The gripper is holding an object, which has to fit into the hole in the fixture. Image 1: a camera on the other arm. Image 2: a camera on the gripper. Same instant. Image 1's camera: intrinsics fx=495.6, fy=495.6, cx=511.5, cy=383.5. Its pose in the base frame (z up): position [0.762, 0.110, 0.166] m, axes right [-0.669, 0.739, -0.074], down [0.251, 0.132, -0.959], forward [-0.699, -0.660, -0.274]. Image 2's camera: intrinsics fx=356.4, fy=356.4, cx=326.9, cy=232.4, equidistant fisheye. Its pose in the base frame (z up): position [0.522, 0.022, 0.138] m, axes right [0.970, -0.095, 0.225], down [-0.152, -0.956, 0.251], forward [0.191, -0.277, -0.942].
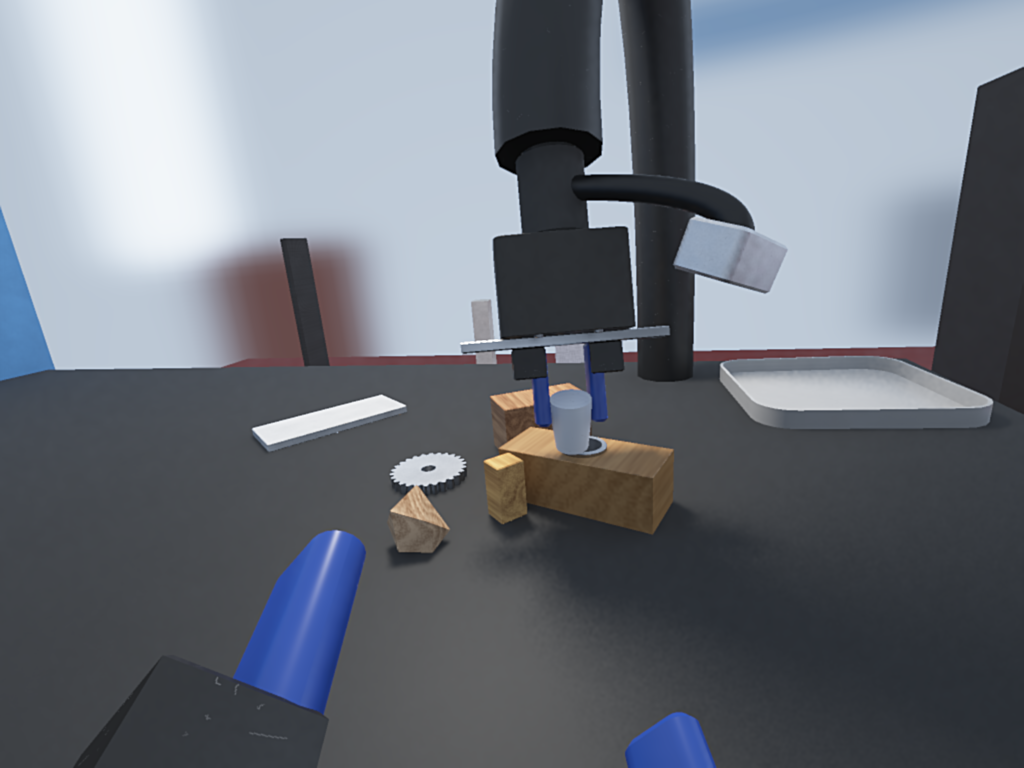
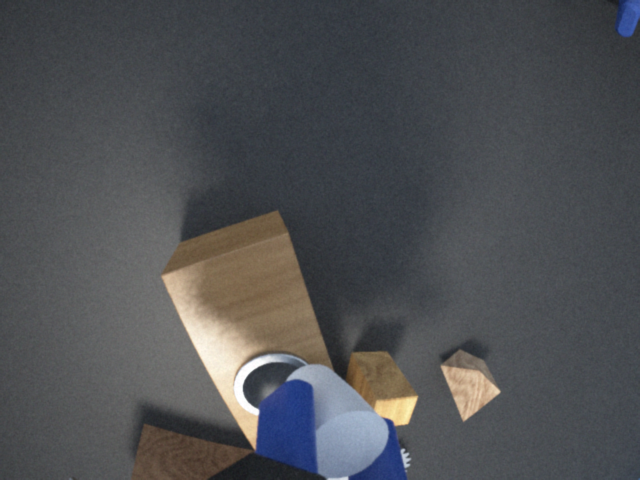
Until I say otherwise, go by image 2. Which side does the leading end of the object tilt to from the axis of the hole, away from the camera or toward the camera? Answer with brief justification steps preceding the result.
Leading end at (310, 389)
30 mm back along its center line: (343, 440)
If it were straight, that would be at (330, 452)
The difference has a component of 7.0 px toward the camera
At about 2.14 px/mm, that's 7.0 / 2.14 = 3.3 mm
Its tail end leans asin(3.3 / 30) = 6° that way, so its leading end points away from the camera
Final answer: Away
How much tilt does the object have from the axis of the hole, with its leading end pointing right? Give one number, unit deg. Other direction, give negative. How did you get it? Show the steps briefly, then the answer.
Leading end at (310, 389)
30 mm back along its center line: (343, 440)
If it were straight, that would be at (330, 452)
The difference has a component of 15.0 px right
At about 3.56 px/mm, that's 15.0 / 3.56 = 4.2 mm
Its tail end leans asin(4.2 / 30) = 8° that way, so its leading end points left
Final answer: -8
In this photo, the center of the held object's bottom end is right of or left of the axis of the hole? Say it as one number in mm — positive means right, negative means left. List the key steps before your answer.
Leading end at (310, 389), hole at (275, 388)
Gap along the axis ≈ 3.8 mm
Pushed straight in, it lands at (308, 382)
Its miss has a component of 33.6 px right
Scale that way ≈ 2.81 px/mm
Offset = 33.6 / 2.81 = 12.0 mm
Final answer: 12.0
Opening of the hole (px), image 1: (583, 444)
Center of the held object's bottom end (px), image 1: (571, 445)
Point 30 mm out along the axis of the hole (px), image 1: (581, 400)
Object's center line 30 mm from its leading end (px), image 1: (570, 403)
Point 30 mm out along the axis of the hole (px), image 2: (287, 451)
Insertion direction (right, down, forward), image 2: [-0.22, -0.25, 0.94]
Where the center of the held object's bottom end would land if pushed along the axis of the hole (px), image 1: (572, 450)
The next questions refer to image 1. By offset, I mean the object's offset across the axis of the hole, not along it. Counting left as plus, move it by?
-7.1 mm
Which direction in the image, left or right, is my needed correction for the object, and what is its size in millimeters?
Right, 7.1 mm
